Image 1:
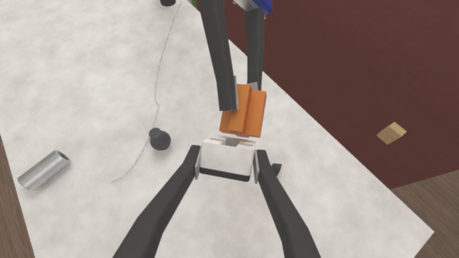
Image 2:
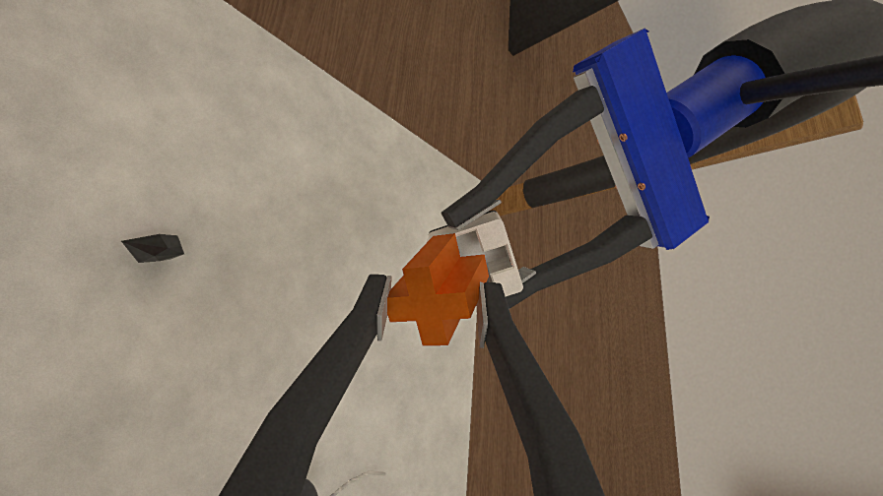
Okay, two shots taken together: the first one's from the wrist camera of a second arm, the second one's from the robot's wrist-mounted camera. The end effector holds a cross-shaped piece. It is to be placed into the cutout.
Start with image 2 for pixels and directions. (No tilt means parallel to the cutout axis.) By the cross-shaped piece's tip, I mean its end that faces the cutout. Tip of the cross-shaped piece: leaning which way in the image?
Right

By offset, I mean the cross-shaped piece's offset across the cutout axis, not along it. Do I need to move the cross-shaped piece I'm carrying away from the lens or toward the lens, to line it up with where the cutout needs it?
I need to move it away from the lens.

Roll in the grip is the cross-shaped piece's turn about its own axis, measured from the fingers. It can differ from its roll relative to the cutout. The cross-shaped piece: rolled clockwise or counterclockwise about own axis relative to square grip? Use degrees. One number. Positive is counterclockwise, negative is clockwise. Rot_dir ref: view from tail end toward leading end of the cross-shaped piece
17

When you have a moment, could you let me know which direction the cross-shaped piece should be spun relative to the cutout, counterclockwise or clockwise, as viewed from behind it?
Counterclockwise

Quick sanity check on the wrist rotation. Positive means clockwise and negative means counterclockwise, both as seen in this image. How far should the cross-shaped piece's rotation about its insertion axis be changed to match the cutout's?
-7°

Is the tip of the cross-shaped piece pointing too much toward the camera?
Yes

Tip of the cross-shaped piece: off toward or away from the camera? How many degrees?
Toward, 4°

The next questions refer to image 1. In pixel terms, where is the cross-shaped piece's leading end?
(239, 134)

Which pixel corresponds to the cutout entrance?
(231, 141)

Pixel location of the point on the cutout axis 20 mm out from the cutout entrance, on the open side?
(234, 119)

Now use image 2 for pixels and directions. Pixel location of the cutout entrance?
(475, 267)

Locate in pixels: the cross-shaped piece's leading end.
(451, 268)

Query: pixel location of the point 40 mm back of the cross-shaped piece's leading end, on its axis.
(427, 304)

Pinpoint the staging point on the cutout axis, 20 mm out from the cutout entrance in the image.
(477, 280)

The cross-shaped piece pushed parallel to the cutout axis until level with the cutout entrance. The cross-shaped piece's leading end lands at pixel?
(451, 265)

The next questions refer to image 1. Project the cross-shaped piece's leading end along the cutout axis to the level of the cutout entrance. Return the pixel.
(238, 140)

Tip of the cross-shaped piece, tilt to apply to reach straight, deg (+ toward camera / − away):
-16°

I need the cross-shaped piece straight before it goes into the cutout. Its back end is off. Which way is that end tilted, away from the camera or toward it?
Away from the camera.

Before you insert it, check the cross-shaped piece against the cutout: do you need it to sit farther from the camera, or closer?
Closer
